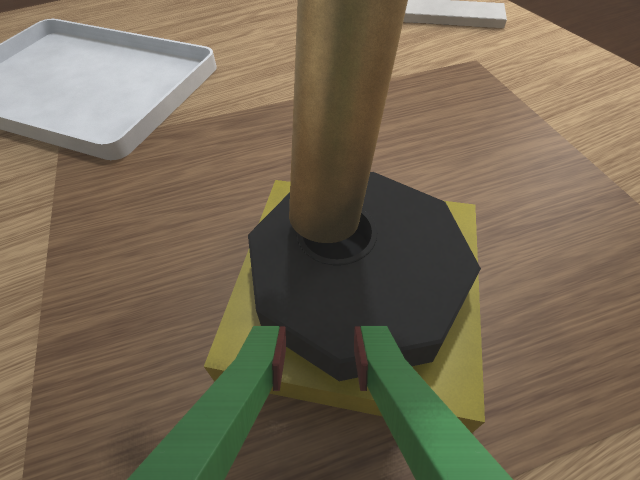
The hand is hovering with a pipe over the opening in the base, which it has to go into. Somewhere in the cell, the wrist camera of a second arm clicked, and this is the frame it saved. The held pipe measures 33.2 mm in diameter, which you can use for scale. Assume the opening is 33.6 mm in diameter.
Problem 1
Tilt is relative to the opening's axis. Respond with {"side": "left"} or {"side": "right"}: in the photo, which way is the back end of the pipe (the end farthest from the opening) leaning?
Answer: {"side": "right"}
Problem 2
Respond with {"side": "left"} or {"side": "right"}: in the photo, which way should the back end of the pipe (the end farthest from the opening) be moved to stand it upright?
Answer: {"side": "left"}
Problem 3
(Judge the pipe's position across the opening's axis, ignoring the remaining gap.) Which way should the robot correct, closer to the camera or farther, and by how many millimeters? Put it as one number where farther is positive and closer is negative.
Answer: -2.8 mm
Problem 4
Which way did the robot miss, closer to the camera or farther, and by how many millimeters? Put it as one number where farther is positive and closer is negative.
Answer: +2.8 mm
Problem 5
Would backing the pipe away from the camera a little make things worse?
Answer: Yes
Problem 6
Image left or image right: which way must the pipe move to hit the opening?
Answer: Image right
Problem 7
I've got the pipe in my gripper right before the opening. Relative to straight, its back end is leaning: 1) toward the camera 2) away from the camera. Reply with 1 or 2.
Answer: 2
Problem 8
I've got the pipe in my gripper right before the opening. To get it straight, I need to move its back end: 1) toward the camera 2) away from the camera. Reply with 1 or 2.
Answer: 1
